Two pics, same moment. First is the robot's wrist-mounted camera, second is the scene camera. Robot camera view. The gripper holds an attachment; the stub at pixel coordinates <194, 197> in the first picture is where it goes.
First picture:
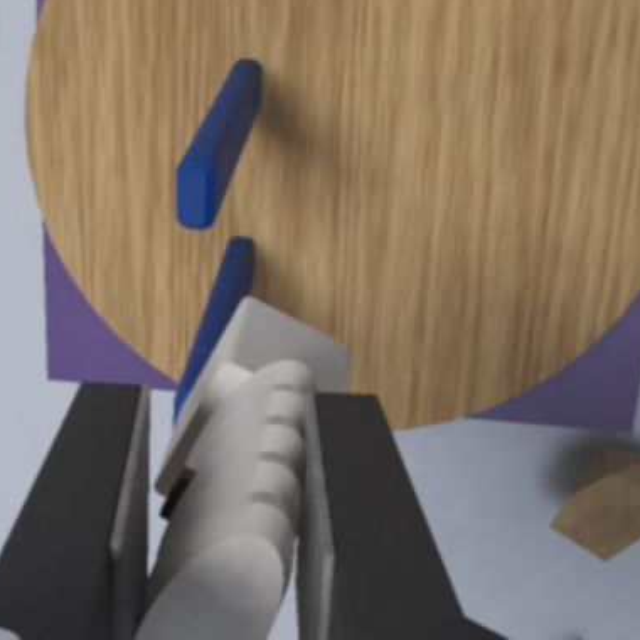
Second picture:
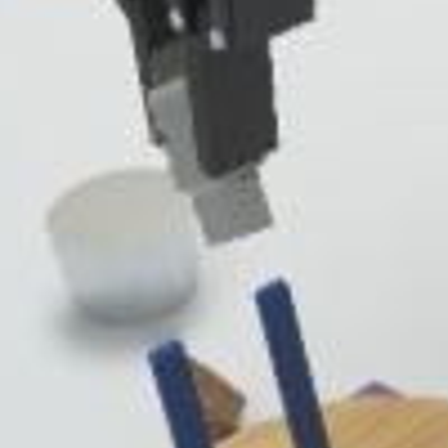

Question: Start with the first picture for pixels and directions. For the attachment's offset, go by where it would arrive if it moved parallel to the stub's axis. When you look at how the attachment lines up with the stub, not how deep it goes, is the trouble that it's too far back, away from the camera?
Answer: Yes

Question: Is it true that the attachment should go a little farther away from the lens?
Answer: No

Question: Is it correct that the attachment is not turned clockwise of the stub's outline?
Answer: No

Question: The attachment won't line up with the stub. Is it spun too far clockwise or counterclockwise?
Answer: It's spun 25° too far clockwise.

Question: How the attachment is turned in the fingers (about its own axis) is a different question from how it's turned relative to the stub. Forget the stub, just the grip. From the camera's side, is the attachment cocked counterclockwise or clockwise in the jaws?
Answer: clockwise

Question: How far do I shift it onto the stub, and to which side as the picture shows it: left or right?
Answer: 14.0 mm to the left

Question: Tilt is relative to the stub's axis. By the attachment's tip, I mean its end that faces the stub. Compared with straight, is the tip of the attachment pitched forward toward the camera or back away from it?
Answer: The tip is pitched forward toward the camera.

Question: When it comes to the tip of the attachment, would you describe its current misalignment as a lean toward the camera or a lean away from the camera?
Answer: Toward

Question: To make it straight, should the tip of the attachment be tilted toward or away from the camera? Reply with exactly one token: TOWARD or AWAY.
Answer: AWAY
